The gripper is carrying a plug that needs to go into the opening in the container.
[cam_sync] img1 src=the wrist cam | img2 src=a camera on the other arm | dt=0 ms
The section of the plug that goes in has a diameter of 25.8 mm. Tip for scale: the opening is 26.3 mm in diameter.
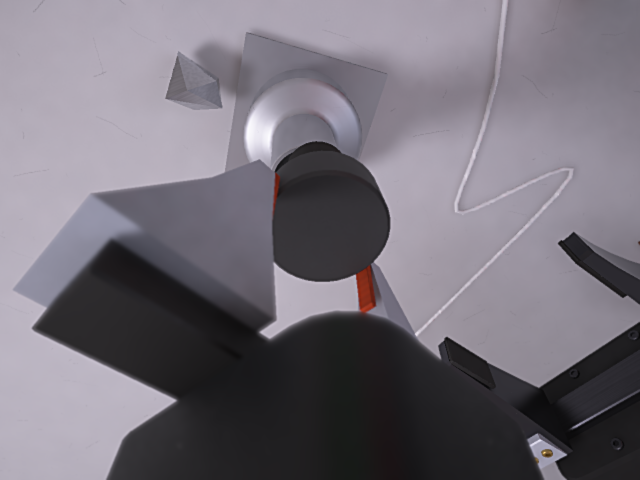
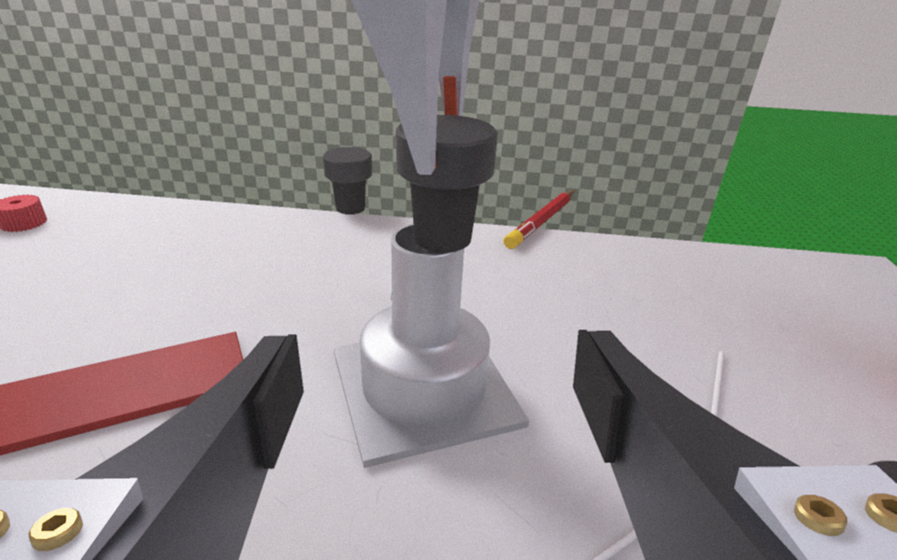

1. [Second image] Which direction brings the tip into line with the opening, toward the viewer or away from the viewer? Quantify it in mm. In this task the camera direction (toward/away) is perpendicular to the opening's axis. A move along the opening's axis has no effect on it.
away, 0.2 mm
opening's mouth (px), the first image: [307, 182]
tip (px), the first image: [316, 171]
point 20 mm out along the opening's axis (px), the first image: [309, 207]
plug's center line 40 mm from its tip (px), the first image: [325, 225]
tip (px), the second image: [442, 238]
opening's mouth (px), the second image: [428, 238]
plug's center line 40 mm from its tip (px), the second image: [446, 139]
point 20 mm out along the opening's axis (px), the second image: [429, 191]
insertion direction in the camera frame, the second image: [-0.04, 0.85, 0.53]
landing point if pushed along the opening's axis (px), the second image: [442, 238]
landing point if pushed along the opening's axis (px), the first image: [316, 170]
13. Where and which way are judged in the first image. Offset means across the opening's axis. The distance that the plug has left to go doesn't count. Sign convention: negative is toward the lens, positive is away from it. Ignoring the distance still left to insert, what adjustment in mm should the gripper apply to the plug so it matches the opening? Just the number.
4.3
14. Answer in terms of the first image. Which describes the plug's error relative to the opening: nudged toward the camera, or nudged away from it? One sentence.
It's nudged toward the camera.
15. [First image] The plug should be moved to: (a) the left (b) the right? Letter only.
a
